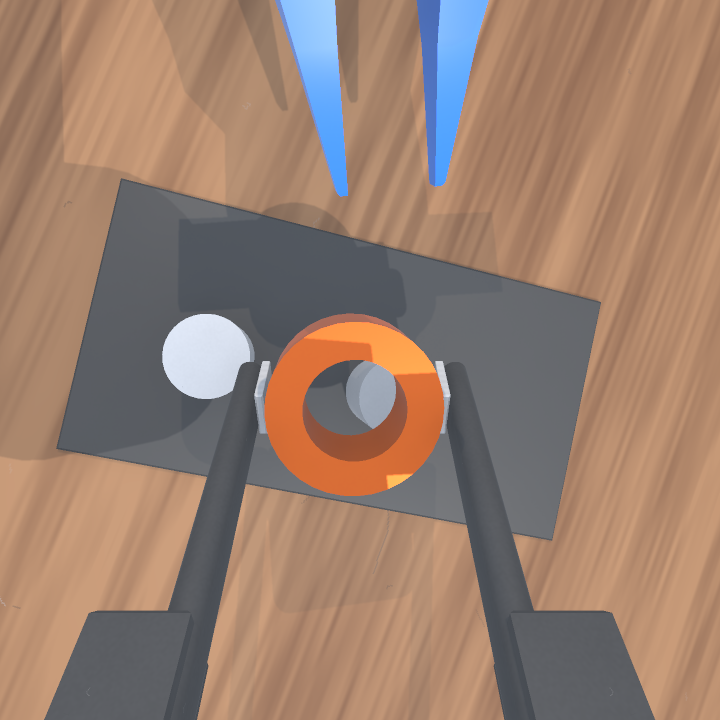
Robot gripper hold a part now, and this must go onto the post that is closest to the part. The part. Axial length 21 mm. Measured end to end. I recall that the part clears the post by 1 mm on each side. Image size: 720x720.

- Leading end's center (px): x=350, y=391
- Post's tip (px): x=399, y=398
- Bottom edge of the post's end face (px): x=399, y=438
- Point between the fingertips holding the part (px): x=352, y=379
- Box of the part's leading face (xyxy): [271, 313, 427, 465]
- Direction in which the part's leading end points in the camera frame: [-0.06, -0.17, 0.98]
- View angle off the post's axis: 14°
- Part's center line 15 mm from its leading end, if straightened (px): x=358, y=395
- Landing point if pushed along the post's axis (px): x=348, y=390
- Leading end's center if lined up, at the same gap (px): x=402, y=399
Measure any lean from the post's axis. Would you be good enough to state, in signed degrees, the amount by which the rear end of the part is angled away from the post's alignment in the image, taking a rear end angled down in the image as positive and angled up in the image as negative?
+10°
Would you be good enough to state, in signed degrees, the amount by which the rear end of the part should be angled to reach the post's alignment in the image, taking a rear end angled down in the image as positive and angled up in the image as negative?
-10°
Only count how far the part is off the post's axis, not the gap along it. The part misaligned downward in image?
No
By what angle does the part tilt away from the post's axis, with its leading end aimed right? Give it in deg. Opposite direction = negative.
5
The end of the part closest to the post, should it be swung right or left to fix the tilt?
It should be swung left.
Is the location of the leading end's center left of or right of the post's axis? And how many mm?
15 mm left
